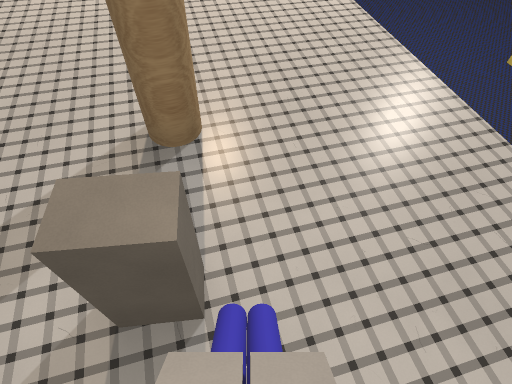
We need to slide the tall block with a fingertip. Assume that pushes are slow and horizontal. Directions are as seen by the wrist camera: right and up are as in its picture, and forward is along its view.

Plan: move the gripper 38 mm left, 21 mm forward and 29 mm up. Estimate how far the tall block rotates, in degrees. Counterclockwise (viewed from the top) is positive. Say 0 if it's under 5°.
28
